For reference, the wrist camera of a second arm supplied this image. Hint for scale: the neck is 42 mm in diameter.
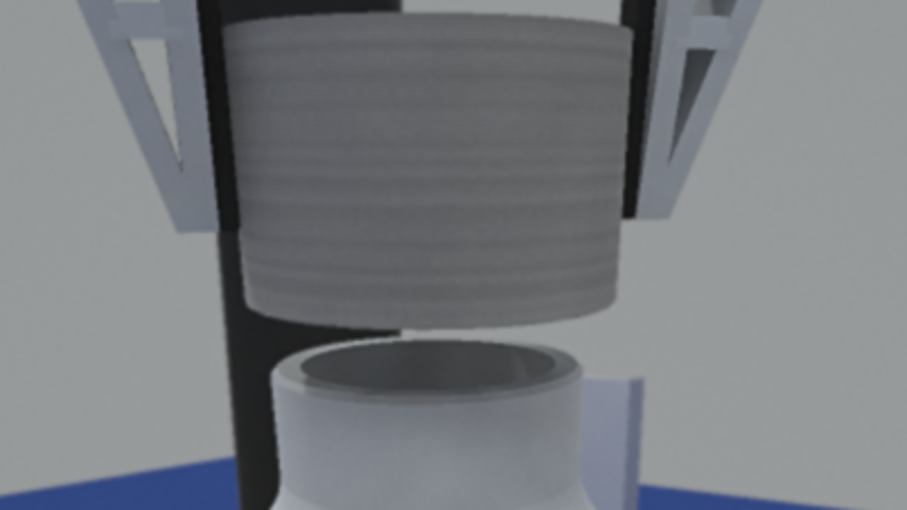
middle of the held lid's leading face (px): (432, 298)
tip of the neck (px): (428, 362)
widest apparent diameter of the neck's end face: 300 px
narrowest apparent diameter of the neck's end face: 59 px
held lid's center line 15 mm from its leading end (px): (429, 168)
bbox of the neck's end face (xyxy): [277, 336, 577, 395]
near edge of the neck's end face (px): (428, 396)
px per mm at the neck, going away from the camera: 1.5
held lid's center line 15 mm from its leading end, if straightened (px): (429, 168)
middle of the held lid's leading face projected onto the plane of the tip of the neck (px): (433, 368)
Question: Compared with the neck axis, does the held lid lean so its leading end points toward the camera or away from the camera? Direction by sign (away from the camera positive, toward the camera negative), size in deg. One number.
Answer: 0
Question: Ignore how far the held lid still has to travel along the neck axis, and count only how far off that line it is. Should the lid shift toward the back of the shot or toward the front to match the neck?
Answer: Toward the back
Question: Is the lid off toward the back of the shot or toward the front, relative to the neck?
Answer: Toward the front
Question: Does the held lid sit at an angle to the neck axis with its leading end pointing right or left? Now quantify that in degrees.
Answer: 0°
